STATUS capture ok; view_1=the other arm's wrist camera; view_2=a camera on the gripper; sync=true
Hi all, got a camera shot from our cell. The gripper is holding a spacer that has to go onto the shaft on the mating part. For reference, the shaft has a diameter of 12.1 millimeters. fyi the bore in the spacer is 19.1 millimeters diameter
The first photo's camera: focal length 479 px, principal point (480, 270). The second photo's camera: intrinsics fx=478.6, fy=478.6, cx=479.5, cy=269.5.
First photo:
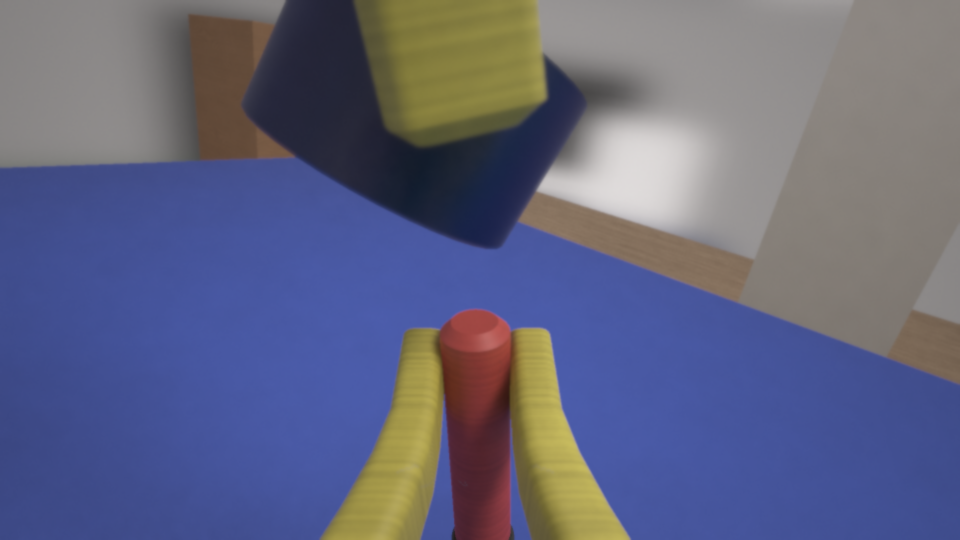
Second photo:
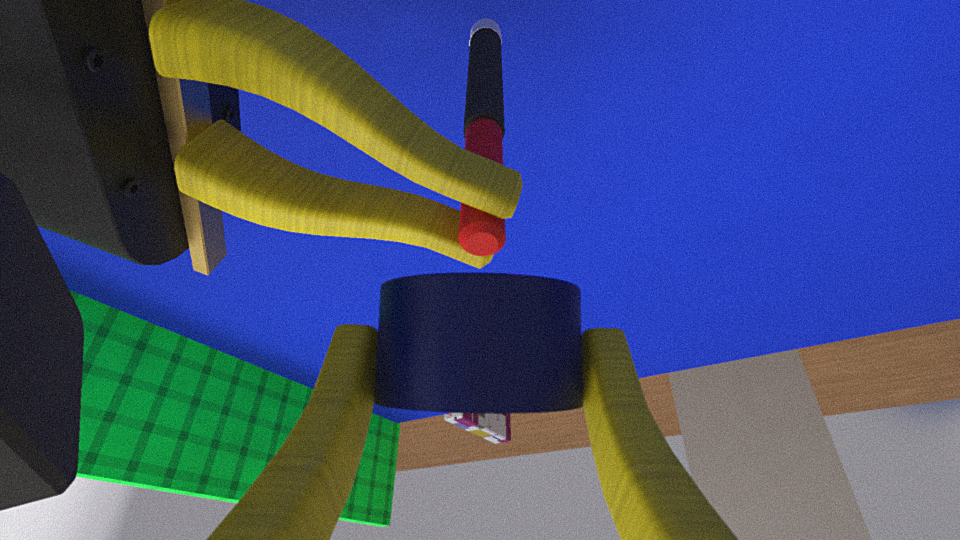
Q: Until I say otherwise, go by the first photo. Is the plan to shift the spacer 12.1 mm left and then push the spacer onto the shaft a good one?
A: Not yet. That move goes the wrong way. Swing the spacer's rear end 33.2° left and 6.8° closer to the camera, pivoting on its leading end. Shift the spacer 12.1 mm right. Then push it straight on.
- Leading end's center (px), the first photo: (383, 176)
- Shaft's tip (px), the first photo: (474, 321)
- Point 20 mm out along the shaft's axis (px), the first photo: (470, 208)
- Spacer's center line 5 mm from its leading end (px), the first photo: (400, 144)
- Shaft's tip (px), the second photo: (482, 244)
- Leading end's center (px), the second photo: (480, 289)
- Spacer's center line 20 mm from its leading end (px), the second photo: (478, 394)
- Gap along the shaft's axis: 26.3 mm
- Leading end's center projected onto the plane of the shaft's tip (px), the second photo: (482, 205)
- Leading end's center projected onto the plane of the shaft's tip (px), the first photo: (402, 335)
